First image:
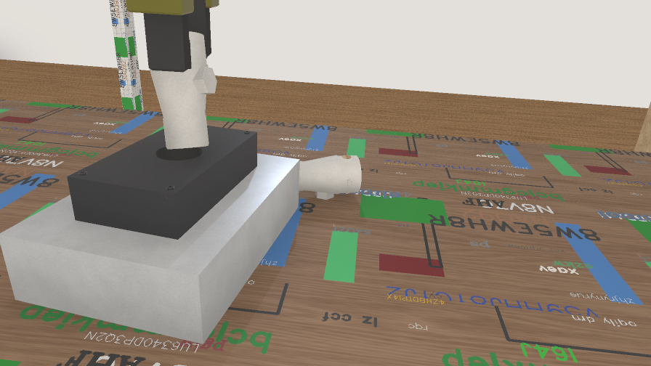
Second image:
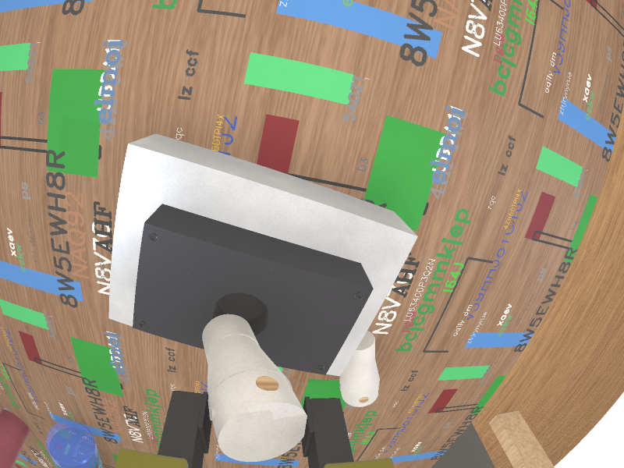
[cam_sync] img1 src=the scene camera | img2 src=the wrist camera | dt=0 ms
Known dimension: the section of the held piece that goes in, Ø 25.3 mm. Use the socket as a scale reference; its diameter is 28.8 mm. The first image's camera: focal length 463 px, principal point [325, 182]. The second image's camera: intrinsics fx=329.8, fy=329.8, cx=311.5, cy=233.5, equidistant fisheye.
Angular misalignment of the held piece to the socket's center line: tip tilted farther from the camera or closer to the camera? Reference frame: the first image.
closer
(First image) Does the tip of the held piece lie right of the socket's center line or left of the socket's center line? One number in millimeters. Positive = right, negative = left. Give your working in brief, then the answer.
Tip at [187, 147], socket at [179, 152]
Gap along the axis ≈ 6.0 mm
Pushed straight in, it lands at [188, 156]
Its miss has a component of 8.9 px right
Scale that way ≈ 1.67 px/mm
Offset = 8.9 / 1.67 = 5.3 mm
So: 5.3
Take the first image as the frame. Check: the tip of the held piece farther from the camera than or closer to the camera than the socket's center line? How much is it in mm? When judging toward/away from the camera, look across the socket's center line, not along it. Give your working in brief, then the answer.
The first image: tip at [187, 147], socket at [179, 152]
The second image: tip at [226, 334], socket at [240, 316]
Let g be the gap along the axis, d the offset away from the first image's camera, and s the offset to the right in the first image
s ≈ 5.3 mm
In the first image it looks 2.7 mm out along the axis: 0.94 g + 0.34 d = 2.7
In the second image it looks -5.8 mm across the axis (right is positive): 0.92 d + 0.38 s = -5.8
Solving: g = 5.9 mm, d = -8.5 mm
So: closer, 8.5 mm
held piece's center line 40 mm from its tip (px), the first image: [180, 81]
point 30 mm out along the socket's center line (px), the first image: [175, 105]
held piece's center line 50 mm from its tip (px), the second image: [252, 404]
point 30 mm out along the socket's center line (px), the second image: [235, 358]
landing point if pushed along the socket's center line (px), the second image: [228, 327]
